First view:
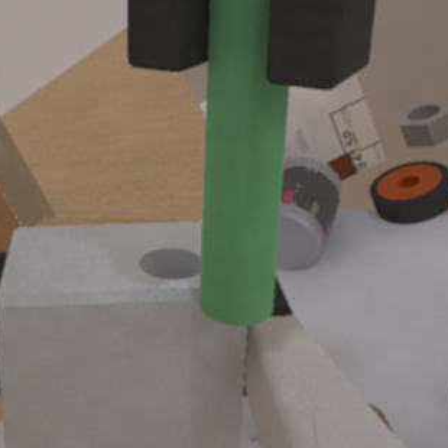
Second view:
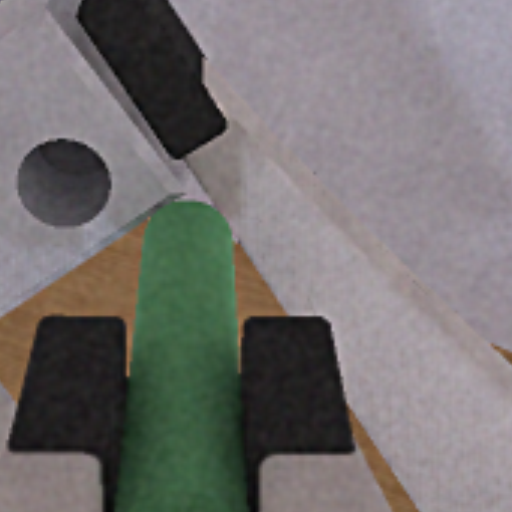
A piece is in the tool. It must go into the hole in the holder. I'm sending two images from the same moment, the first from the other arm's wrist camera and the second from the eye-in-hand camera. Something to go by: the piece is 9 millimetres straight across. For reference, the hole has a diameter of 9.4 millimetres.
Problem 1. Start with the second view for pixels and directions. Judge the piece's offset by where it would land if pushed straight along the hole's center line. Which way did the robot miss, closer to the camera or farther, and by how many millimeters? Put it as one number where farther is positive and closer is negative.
+4.0 mm
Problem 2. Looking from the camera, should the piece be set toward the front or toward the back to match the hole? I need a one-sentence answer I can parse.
It should be set toward the front.
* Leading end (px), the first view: (235, 305)
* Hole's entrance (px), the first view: (172, 263)
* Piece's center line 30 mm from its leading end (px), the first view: (248, 67)
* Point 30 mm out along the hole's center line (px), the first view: (175, 51)
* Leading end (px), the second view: (187, 241)
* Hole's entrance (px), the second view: (63, 183)
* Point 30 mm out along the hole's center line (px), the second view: (24, 316)
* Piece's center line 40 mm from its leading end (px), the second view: (182, 458)
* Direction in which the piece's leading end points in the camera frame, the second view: [0.01, -0.30, 0.95]
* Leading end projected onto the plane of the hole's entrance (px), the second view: (187, 241)
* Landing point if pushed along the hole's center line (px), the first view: (235, 306)
